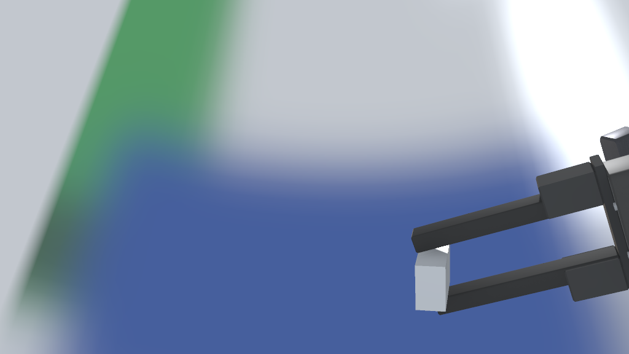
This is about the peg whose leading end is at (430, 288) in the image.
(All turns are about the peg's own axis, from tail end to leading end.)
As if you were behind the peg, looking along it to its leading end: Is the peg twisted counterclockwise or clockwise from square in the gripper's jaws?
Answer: Counterclockwise

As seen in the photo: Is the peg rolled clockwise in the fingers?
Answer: Yes

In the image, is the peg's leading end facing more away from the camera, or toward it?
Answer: Toward
